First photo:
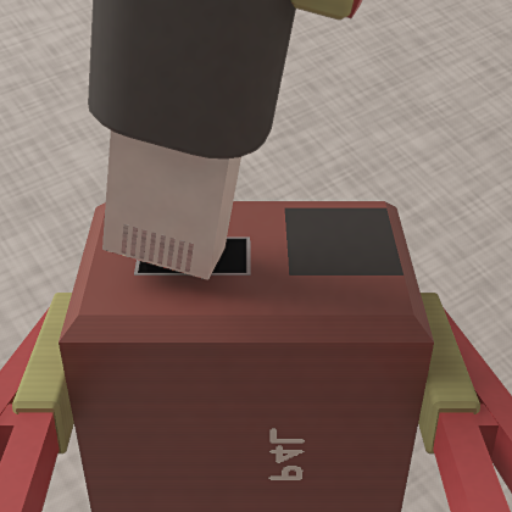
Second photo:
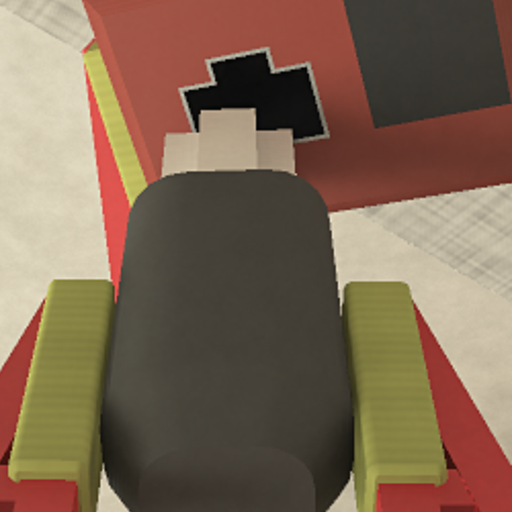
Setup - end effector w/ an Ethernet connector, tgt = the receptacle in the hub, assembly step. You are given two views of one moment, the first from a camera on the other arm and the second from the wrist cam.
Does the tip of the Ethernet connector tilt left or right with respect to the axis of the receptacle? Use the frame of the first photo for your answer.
Left
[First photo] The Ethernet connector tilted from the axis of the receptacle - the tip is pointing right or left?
Left
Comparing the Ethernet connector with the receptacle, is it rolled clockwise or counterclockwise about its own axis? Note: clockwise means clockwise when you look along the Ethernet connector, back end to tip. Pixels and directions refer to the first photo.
Clockwise
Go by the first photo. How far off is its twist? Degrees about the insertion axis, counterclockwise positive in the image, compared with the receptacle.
-14
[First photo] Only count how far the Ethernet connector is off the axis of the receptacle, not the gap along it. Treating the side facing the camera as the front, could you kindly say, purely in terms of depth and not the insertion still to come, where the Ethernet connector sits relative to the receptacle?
In front of it
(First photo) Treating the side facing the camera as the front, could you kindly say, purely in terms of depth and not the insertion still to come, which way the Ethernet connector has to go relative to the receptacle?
Toward the back
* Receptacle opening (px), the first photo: (193, 255)
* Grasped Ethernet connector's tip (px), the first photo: (164, 250)
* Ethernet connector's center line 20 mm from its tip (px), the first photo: (187, 68)
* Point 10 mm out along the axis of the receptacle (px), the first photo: (189, 175)
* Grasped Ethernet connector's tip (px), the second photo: (229, 163)
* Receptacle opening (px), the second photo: (254, 112)
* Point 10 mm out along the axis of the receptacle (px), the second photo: (236, 163)
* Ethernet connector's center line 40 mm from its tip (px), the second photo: (227, 414)
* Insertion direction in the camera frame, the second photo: [0.18, -0.59, 0.78]
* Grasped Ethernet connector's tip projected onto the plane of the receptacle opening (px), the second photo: (234, 148)
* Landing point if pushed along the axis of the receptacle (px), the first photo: (166, 272)
